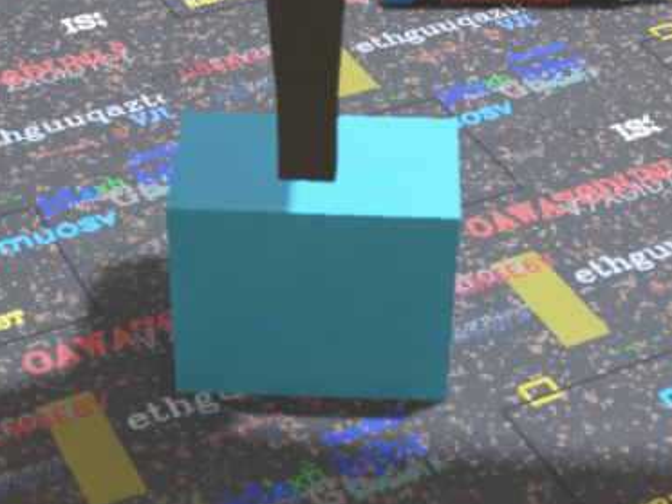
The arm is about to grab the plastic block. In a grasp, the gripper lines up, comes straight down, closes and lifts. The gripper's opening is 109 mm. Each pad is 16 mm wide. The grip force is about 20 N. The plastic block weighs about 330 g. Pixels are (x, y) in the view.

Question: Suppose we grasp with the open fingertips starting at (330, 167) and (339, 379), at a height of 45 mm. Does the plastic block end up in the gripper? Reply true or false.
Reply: true
